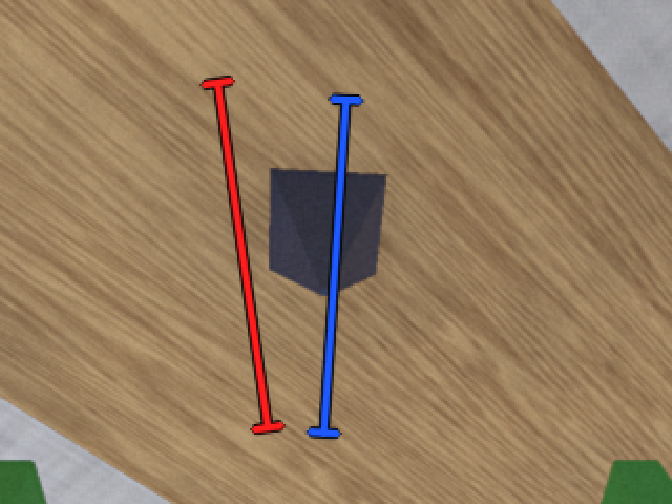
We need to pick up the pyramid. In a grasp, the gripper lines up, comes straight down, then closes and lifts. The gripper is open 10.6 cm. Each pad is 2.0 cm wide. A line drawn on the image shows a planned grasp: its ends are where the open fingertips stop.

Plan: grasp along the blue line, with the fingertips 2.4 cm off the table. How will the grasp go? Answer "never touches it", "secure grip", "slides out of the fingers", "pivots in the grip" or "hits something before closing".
secure grip
